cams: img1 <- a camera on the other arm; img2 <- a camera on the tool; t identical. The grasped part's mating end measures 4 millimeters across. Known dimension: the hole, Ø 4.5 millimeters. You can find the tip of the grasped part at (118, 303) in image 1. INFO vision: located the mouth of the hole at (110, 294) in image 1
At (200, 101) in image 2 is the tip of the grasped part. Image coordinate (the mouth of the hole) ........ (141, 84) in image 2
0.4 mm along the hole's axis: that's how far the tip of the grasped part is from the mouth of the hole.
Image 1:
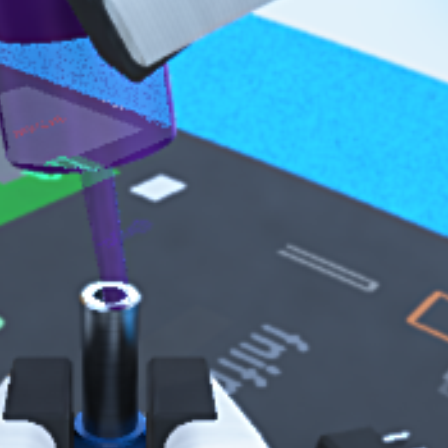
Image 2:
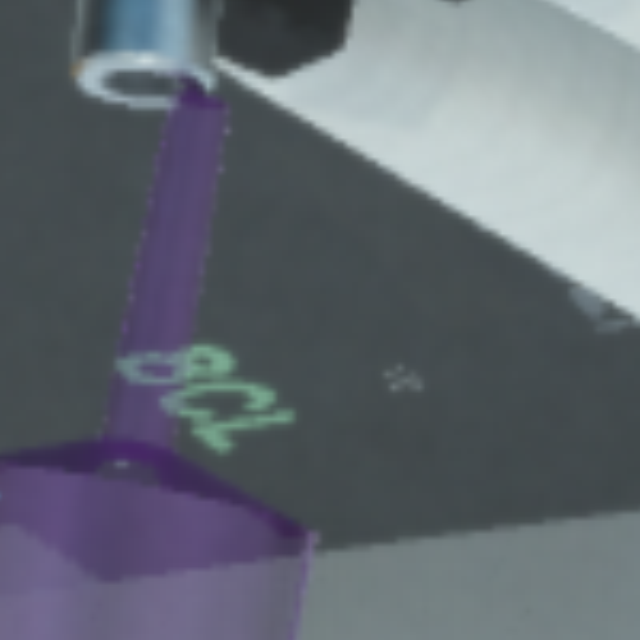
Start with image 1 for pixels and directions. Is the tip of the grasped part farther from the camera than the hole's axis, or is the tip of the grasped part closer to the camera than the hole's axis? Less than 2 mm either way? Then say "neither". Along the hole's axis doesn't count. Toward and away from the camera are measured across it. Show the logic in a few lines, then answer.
Image 1: tip at (118, 303), hole at (110, 294)
Image 2: tip at (200, 101), hole at (141, 84)
Let g be the gap along the axis, d the offset away from image 1's camera, and s the offset to the right in image 1
s ≈ 1.0 mm
In image 1 it looks -1.1 mm out along the axis: 0.88 g + 0.47 d = -1.1
In image 2 it looks 3.2 mm across the axis (right is positive): -0.87 d + 0.5 s = 3.2
Solving: g = 0.4 mm, d = -3.1 mm
Final answer: Closer
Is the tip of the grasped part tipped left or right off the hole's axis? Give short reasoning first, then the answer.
Tip at (118, 303)
30 mm back along its center line: (80, 74)
If it were straight, that would be at (118, 73)
The difference has a component of 38.6 px left
At about 8.78 px/mm, that's 38.6 / 8.78 = 4.4 mm
Its tail end leans asin(4.4 / 30) = 8° that way, so its tip points right
Final answer: Right
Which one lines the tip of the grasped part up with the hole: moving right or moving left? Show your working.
Tip at (118, 303), hole at (110, 294)
Gap along the axis ≈ 0.4 mm
Pushed straight in, it lands at (118, 306)
Its miss has a component of 7.9 px right
Scale that way ≈ 7.92 px/mm
Offset = 7.9 / 7.92 = 1.0 mm
Final answer: Left
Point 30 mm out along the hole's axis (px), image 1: (110, 68)
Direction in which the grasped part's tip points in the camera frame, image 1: [0.15, 0.83, 0.55]
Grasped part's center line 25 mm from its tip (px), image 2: (115, 559)
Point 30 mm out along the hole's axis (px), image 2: (91, 638)
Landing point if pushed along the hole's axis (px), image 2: (200, 94)
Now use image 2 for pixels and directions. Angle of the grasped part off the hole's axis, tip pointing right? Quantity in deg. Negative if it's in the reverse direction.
5
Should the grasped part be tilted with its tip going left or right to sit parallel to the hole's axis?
Left
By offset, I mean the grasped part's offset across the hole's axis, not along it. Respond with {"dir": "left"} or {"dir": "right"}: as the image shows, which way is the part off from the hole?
{"dir": "right"}
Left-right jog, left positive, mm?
3.2 mm
